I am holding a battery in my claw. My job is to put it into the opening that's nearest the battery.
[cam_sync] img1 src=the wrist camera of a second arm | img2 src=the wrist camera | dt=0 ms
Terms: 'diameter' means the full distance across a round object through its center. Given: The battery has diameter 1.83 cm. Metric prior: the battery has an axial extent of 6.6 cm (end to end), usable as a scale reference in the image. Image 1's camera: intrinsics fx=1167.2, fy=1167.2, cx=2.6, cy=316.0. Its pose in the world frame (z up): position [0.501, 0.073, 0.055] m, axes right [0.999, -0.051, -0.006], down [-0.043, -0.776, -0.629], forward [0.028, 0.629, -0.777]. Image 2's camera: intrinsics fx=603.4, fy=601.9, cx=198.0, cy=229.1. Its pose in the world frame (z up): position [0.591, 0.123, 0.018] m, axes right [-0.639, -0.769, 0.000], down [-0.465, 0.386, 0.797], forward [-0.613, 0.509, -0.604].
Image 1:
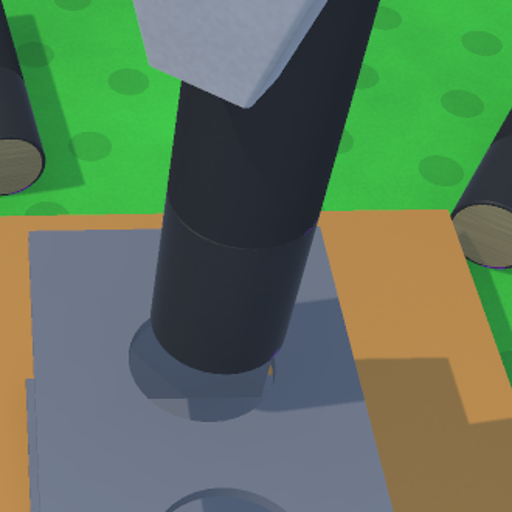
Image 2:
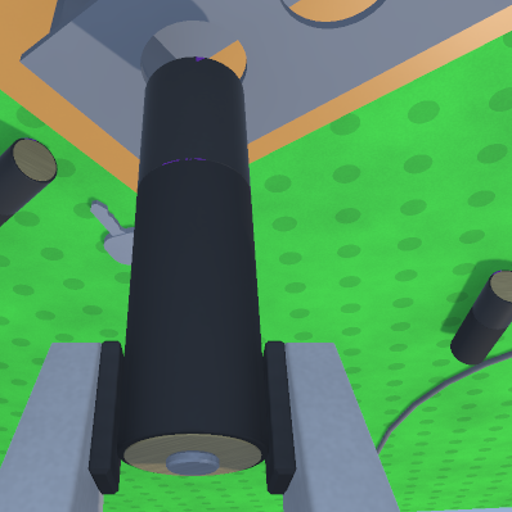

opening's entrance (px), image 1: [201, 361]
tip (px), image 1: [217, 322]
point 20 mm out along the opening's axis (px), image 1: [221, 268]
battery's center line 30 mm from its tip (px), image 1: [251, 158]
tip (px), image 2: [194, 96]
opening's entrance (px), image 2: [193, 67]
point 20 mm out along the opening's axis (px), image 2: [193, 139]
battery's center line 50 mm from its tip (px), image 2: [193, 343]
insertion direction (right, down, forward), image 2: [0.00, -0.80, 0.60]
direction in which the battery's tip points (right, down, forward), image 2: [0.00, -0.80, 0.60]
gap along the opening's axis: 9.9 mm
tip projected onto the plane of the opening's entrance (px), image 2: [194, 62]
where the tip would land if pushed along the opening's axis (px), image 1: [208, 365]

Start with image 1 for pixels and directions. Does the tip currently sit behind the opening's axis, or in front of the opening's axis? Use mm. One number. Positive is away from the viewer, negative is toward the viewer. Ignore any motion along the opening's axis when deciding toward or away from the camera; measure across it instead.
-0.6

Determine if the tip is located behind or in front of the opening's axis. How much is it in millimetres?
in front, 0.6 mm

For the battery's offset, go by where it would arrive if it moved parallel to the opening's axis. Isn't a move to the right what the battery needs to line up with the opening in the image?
No

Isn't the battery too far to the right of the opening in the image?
Yes
